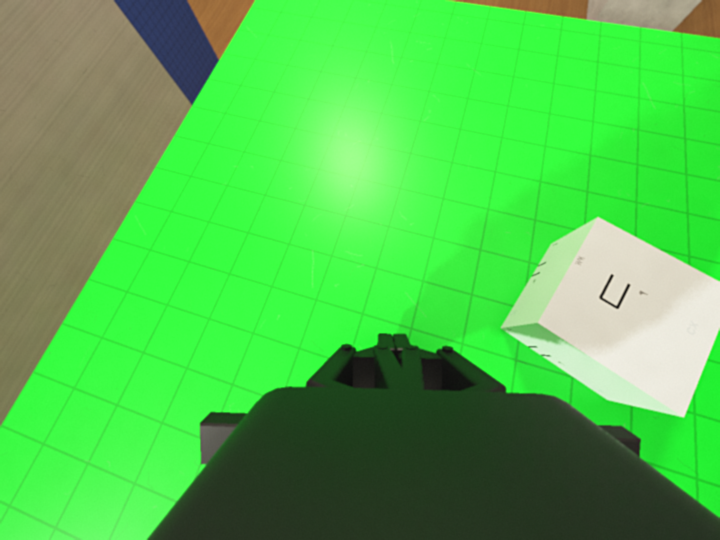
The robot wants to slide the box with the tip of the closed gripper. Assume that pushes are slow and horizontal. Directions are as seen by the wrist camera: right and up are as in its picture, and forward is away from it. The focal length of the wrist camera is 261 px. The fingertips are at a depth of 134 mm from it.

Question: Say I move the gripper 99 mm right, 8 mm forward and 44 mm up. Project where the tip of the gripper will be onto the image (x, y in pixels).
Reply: [572, 268]

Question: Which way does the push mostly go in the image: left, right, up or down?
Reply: right

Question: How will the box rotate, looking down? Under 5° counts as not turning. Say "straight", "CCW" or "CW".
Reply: CW

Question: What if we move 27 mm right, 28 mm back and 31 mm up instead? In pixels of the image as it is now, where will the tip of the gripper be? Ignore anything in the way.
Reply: [467, 301]
